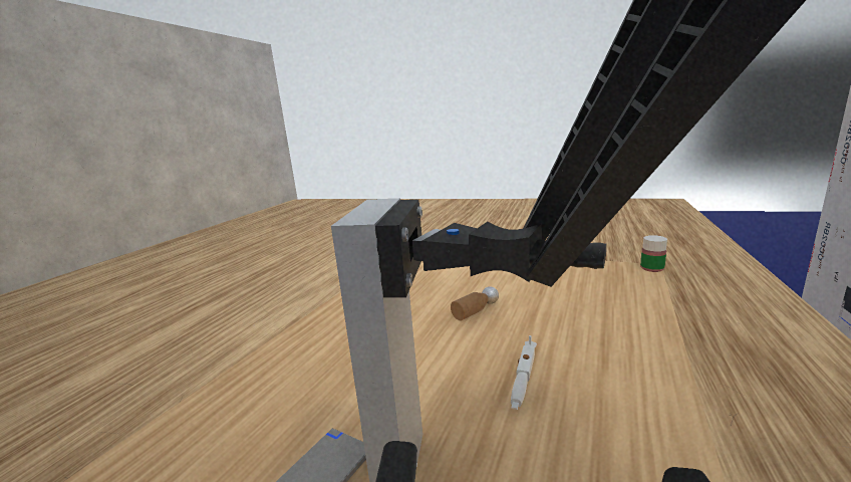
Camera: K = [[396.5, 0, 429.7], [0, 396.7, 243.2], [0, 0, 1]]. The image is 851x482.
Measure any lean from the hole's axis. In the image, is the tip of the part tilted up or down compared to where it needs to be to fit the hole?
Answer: up
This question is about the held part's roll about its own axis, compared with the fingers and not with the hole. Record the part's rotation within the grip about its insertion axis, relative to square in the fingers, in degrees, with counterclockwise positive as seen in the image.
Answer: -18°
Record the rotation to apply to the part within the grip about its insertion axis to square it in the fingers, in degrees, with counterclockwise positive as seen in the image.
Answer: +18°
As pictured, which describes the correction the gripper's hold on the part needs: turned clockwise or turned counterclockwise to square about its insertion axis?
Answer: It needs to be turned counterclockwise.
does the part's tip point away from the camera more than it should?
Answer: yes
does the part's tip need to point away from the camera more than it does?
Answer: no
